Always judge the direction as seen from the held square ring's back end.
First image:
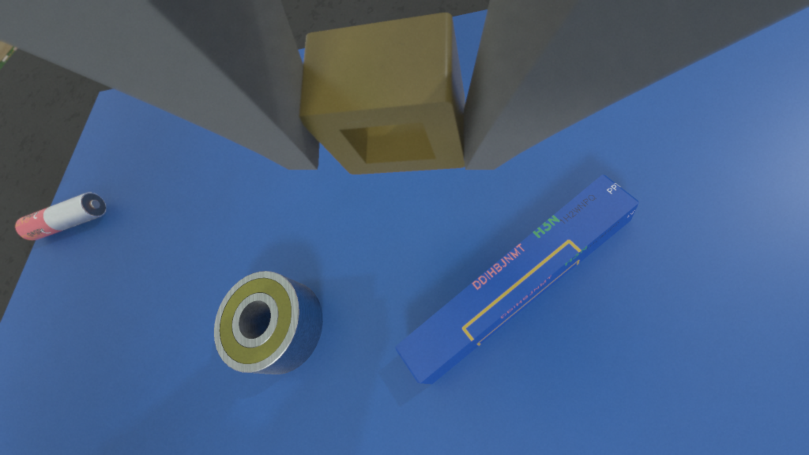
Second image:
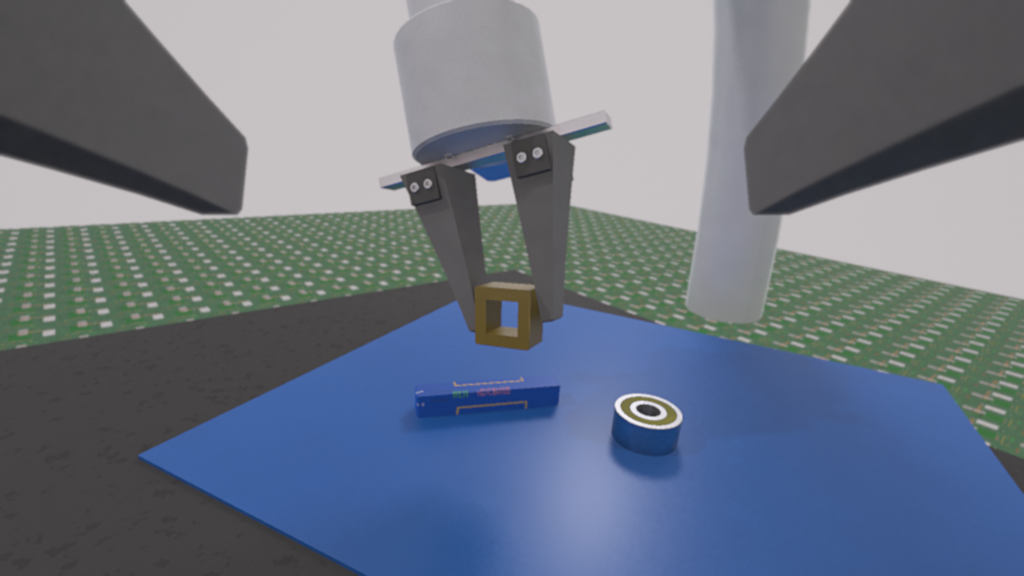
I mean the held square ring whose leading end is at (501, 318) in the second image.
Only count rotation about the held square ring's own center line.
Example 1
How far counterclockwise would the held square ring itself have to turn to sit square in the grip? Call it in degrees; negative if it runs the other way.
-13
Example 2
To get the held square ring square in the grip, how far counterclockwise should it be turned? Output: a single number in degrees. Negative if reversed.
-13
